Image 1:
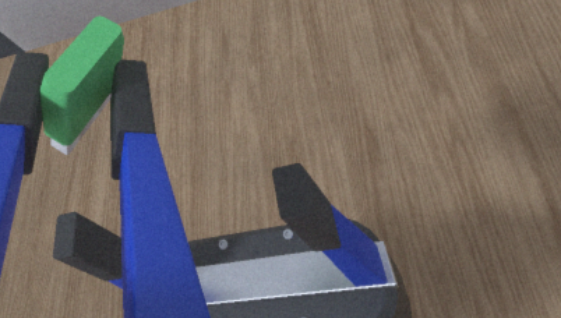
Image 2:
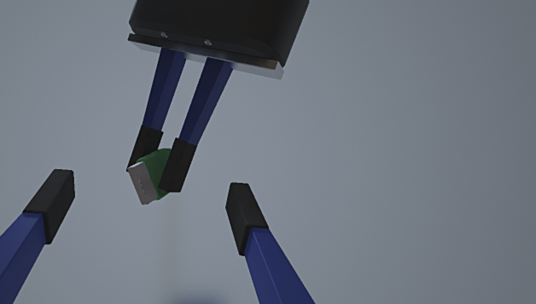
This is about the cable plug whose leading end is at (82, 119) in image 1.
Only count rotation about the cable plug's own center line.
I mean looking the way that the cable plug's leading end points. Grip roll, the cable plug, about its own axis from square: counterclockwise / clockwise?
clockwise
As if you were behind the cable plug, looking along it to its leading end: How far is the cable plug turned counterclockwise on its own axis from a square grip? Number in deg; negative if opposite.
-30.7
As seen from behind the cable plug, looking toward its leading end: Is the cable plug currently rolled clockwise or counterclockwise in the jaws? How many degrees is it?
clockwise, 30.7 degrees
